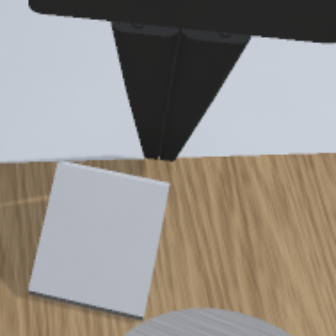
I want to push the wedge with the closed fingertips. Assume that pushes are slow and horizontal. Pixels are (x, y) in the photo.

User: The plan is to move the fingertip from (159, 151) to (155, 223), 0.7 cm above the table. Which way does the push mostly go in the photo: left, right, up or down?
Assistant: down

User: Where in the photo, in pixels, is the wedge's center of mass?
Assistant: (102, 231)

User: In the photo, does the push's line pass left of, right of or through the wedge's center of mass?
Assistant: Right of it

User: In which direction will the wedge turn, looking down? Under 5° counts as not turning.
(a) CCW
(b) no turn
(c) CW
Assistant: c
